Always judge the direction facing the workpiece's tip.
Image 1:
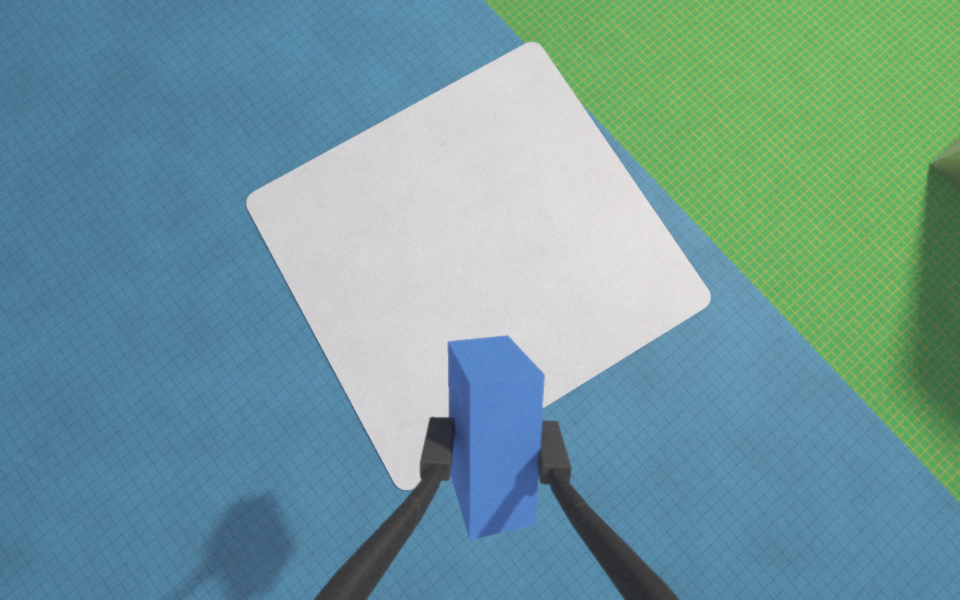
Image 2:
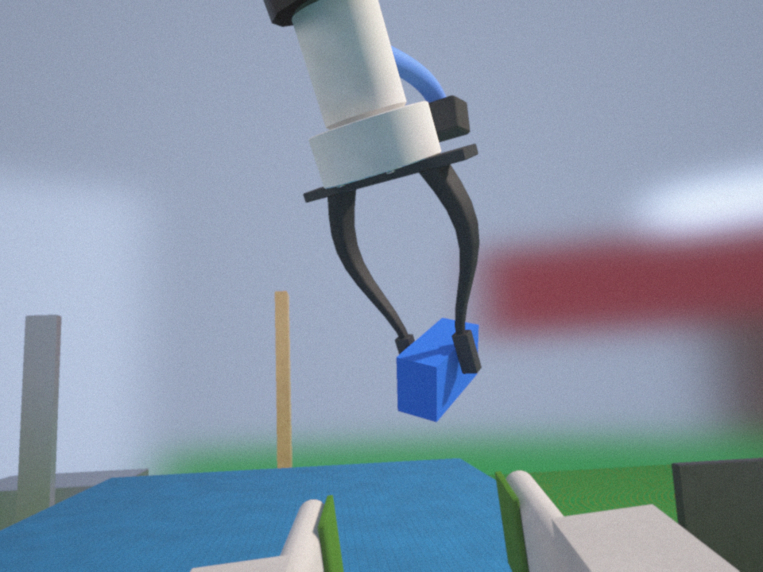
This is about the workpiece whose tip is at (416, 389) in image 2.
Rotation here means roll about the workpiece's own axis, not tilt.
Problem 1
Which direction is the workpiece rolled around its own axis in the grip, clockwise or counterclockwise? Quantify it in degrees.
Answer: clockwise, 16.4°
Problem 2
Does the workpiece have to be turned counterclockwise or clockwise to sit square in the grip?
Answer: counterclockwise
